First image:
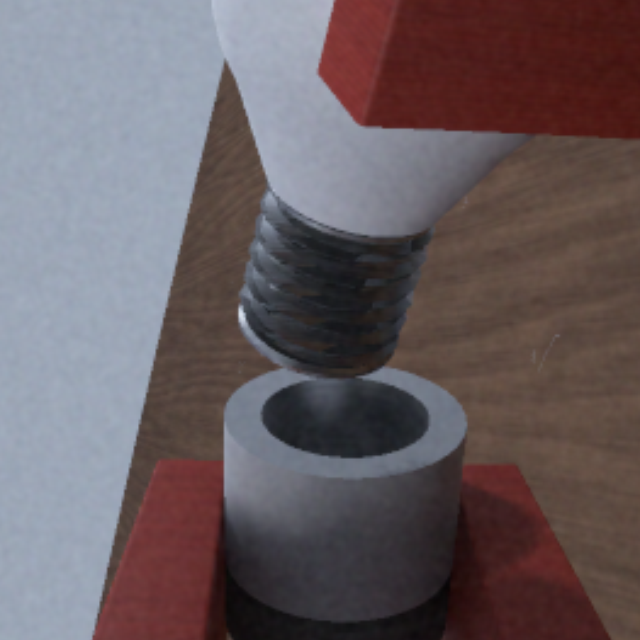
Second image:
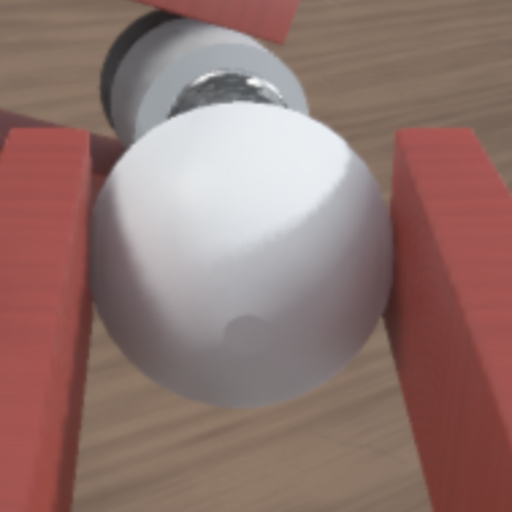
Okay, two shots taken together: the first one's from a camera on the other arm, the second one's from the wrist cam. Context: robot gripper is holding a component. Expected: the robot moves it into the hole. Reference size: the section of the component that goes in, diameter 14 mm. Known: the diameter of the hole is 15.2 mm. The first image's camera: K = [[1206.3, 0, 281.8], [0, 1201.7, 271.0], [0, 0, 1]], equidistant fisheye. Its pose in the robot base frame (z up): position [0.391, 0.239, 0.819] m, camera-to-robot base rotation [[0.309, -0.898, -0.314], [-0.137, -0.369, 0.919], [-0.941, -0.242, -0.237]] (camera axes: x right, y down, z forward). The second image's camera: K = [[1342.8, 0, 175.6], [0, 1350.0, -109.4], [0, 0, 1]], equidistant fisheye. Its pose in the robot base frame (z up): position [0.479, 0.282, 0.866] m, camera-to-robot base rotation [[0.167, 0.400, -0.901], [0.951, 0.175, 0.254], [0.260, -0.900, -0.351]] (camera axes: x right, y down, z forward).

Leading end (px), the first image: (316, 331)
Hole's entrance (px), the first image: (345, 415)
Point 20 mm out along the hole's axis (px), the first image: (354, 203)
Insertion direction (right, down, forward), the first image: [-0.02, 0.93, 0.37]
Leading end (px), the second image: (229, 123)
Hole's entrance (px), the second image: (223, 131)
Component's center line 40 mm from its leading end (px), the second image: (244, 306)
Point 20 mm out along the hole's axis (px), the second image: (274, 184)
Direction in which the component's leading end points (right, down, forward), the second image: [0.00, -0.23, 0.97]
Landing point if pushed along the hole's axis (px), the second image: (206, 100)
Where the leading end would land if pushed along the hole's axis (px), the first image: (312, 432)
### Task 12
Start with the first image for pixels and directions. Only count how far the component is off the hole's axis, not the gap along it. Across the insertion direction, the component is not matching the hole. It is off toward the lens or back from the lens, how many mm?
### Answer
Toward the lens, 3.5 mm.
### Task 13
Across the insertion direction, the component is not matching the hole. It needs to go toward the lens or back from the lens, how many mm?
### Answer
Back from the lens, 3.5 mm.
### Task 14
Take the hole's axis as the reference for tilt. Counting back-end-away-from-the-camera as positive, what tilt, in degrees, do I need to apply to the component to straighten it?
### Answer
10 degrees
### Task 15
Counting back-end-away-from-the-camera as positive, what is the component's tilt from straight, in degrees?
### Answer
-10 degrees
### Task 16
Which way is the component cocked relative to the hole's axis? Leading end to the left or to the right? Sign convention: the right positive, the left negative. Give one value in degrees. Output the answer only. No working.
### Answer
-11
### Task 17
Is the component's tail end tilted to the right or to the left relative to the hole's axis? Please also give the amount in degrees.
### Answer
Right, 11°
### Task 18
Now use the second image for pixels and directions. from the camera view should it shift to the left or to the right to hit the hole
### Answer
to the right
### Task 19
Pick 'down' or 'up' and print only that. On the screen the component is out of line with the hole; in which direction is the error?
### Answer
up
